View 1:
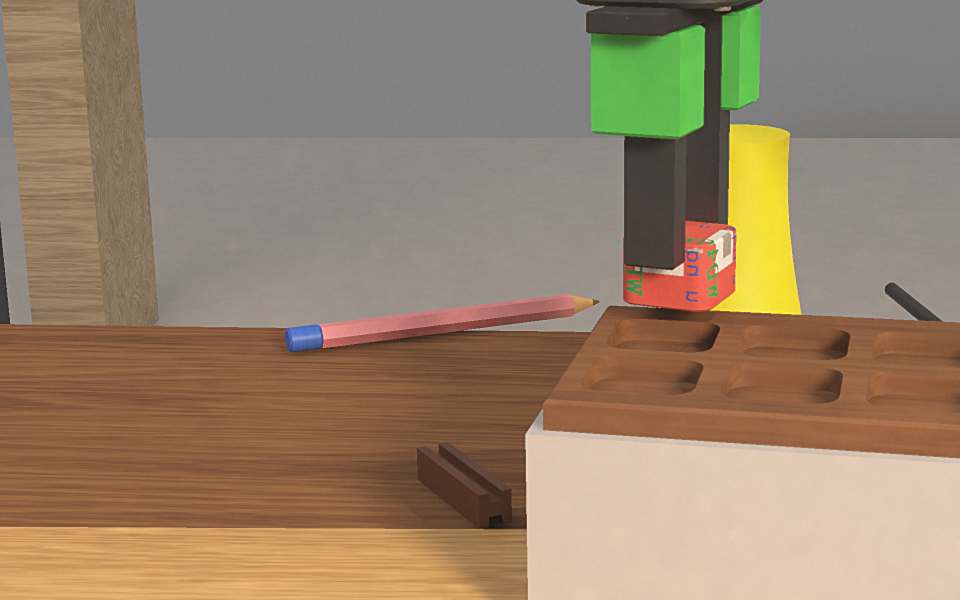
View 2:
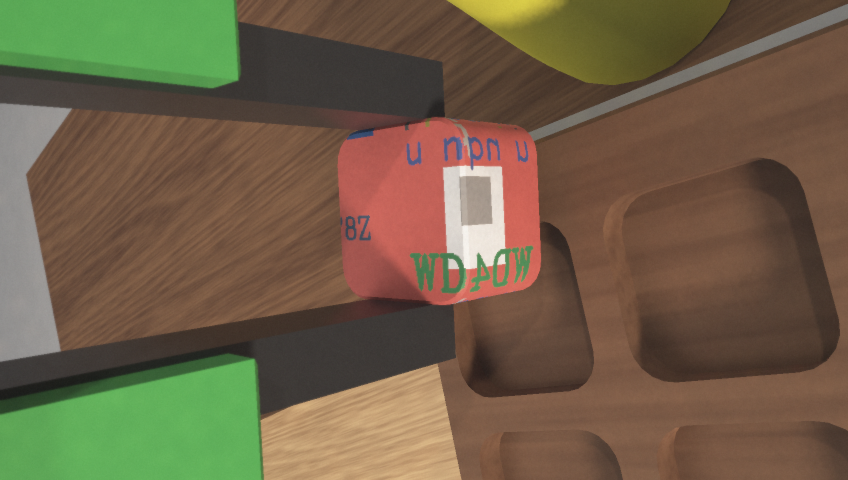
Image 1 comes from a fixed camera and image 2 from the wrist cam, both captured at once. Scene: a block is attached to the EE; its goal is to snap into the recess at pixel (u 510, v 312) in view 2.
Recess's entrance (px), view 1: (663, 335)
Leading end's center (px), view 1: (679, 296)
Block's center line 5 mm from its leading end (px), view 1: (679, 280)
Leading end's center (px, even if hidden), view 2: (474, 210)
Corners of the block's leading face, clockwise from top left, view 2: (415, 142), (534, 125), (541, 288), (422, 282)
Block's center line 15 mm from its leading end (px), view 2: (417, 212)
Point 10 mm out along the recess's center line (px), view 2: (477, 320)
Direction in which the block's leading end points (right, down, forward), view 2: [0.68, -0.06, 0.73]
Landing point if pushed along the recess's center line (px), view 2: (495, 209)
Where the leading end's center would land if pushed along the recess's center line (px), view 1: (679, 316)
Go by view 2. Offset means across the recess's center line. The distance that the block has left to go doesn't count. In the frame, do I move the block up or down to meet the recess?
down
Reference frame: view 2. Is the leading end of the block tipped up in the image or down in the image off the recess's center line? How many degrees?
0 deg
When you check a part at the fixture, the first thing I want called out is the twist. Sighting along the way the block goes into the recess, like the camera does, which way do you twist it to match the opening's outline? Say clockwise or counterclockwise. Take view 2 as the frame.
counterclockwise
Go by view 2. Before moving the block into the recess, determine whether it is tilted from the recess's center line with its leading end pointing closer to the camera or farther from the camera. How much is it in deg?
0 deg
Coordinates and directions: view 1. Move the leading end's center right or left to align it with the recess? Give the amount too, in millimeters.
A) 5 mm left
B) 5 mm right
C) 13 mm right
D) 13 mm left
A
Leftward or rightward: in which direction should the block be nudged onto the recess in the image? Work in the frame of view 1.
Leftward
